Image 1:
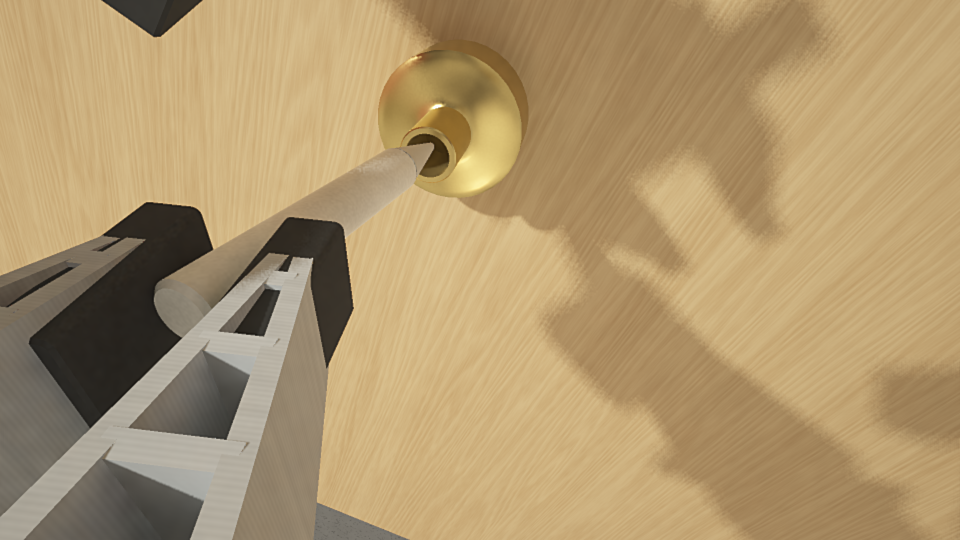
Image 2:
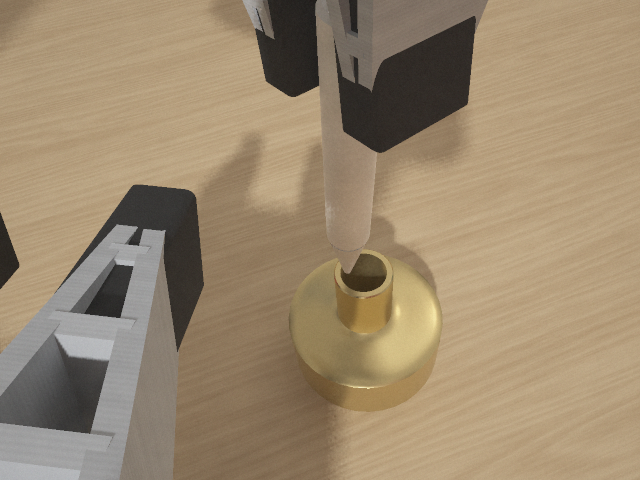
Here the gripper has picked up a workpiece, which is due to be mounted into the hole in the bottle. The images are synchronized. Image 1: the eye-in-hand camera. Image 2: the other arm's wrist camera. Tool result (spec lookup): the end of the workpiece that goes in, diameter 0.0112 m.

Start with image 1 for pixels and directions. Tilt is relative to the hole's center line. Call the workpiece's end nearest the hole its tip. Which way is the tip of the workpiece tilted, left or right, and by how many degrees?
Right, 7 degrees
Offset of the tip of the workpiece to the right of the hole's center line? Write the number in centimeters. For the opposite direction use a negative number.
0.24
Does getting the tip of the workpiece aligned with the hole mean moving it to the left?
Yes
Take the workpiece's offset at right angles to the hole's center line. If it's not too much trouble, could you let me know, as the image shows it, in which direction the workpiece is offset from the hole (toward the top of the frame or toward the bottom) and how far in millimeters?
Toward the top of the frame, 4.5 mm
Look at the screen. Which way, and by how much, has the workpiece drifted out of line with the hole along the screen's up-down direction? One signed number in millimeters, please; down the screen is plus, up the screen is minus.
-4.5 mm
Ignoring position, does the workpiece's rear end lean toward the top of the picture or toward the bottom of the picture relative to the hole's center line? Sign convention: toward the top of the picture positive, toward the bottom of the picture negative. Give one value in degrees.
3
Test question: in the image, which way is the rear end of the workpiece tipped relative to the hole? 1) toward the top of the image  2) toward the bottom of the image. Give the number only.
1
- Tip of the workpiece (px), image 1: [430, 146]
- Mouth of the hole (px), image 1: [427, 156]
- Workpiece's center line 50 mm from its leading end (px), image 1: [340, 207]
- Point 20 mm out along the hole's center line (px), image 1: [407, 181]
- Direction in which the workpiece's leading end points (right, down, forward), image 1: [0.32, -0.49, 0.81]
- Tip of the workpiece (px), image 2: [347, 270]
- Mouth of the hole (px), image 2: [363, 272]
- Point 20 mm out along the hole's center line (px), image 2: [362, 232]
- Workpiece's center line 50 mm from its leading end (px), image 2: [349, 170]
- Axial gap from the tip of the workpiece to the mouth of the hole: 0.32 cm
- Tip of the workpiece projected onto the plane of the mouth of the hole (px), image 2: [347, 276]
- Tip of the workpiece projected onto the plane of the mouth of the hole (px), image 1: [433, 142]
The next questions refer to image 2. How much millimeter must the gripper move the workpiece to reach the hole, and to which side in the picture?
5.0 mm to the right
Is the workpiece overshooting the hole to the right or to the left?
left
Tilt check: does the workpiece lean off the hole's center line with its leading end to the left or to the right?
Left
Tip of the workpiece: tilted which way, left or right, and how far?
2° to the left
